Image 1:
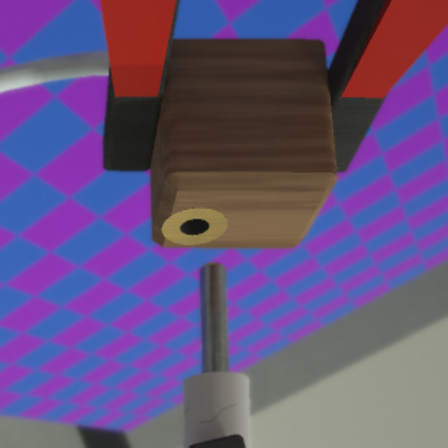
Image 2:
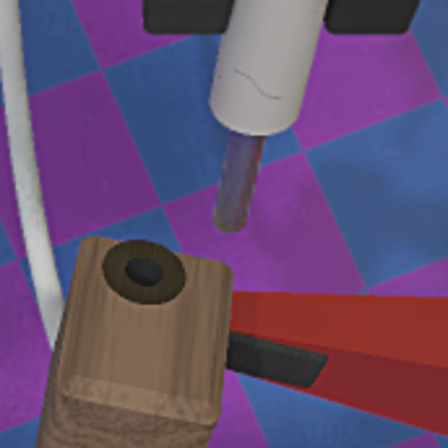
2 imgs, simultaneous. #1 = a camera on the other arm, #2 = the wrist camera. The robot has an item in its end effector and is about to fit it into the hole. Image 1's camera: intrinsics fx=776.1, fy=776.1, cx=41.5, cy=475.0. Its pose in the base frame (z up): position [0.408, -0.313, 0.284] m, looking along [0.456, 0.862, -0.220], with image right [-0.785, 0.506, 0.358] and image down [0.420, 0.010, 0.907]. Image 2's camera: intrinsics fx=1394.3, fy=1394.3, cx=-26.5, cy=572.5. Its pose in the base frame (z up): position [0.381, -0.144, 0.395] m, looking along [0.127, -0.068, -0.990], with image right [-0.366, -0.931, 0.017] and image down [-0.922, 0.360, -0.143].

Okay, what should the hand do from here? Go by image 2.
Tilt the item's tail end 6° right, pivoting on its leading end. Shift the item 7.8 mm left. Then slide it straight in.
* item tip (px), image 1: [212, 265]
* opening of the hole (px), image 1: [194, 226]
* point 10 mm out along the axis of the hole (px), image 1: [196, 281]
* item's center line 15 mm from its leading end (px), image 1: [215, 361]
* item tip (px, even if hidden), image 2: [228, 224]
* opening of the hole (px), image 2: [144, 272]
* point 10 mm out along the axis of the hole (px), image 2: [162, 215]
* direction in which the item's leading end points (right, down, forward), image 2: [0.00, 0.50, 0.87]
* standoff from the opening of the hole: 11.7 mm
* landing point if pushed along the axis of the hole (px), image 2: [203, 289]
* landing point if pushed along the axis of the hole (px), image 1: [209, 198]
